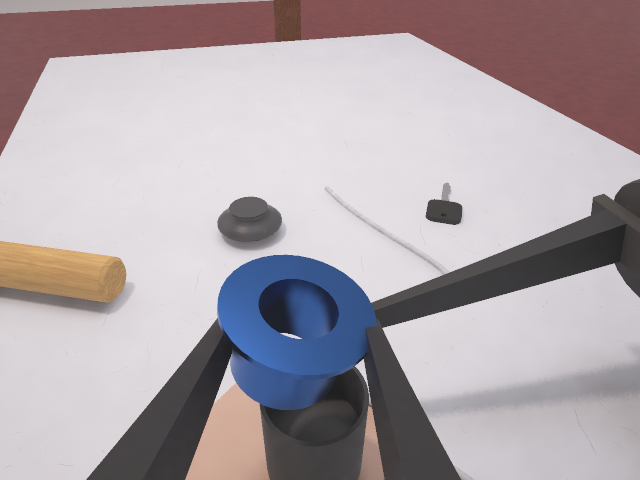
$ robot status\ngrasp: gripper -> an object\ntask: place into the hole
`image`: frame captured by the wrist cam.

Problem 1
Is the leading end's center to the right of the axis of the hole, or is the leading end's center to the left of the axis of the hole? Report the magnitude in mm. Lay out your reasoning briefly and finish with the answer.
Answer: Leading end at [284, 361], hole at [314, 393]
Gap along the axis ≈ 18.5 mm
Pushed straight in, it lands at [286, 395]
Its miss has a component of 28.1 px left
Scale that way ≈ 2.88 px/mm
Offset = 28.1 / 2.88 = 9.8 mm
Final answer: left, 9.8 mm
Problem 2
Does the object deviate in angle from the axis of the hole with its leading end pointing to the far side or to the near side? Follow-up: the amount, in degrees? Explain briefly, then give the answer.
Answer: Leading end at [284, 361]
20 mm back along its center line: [295, 319]
If it were straight, that would be at [281, 318]
The difference has a component of 0.8 px to the near side
At about 2.48 px/mm, that's 0.8 / 2.48 = 0.3 mm
Its upper end leans asin(0.3 / 20) = 1° that way, so its leading end points to the far side
Final answer: far side, 1°
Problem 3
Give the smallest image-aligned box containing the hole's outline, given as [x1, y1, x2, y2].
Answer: [263, 353, 364, 441]
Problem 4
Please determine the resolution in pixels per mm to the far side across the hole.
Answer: 2.5
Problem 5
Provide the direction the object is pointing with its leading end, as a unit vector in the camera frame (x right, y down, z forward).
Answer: [-0.22, 0.78, 0.58]
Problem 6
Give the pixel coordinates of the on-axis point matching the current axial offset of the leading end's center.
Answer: [314, 359]
